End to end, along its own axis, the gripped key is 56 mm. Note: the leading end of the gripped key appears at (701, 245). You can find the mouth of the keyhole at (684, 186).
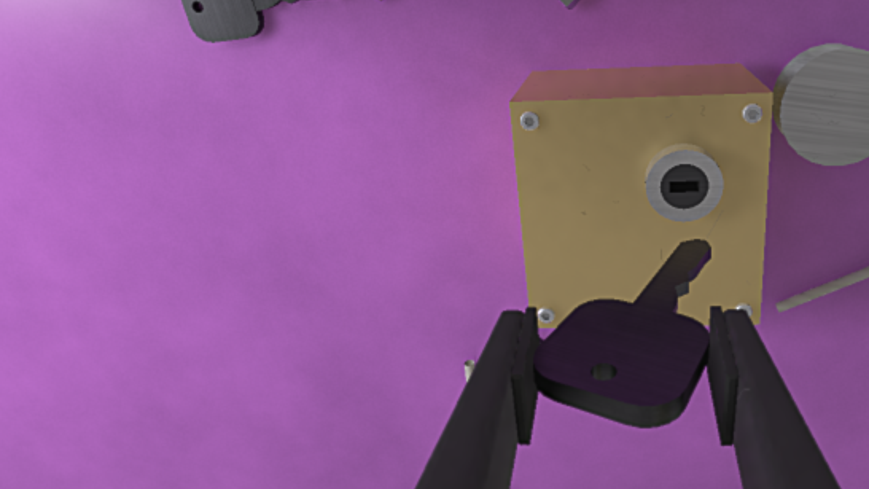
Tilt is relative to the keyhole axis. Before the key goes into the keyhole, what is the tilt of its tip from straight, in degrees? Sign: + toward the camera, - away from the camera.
-9°
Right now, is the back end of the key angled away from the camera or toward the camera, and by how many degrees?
Toward the camera, 9 degrees
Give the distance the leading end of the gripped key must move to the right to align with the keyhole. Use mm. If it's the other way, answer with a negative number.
-0.1
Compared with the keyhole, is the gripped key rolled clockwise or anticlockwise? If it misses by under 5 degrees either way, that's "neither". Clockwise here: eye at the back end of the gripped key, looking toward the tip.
neither
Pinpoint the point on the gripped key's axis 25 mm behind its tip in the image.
(663, 298)
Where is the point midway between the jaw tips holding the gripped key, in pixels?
(623, 338)
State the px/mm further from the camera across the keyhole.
3.3
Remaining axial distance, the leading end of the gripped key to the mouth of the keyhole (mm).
35.5 mm
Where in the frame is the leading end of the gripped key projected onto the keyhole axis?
(700, 245)
